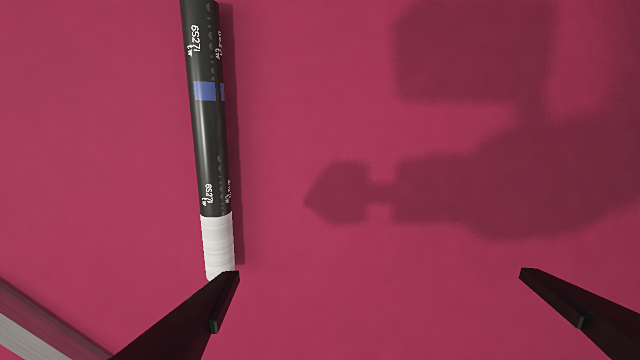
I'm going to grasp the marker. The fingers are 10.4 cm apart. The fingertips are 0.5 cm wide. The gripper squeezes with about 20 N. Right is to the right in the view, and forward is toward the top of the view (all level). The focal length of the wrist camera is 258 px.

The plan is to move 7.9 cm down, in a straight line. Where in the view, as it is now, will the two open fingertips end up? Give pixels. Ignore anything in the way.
(273, 198) and (429, 197)

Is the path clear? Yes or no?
No
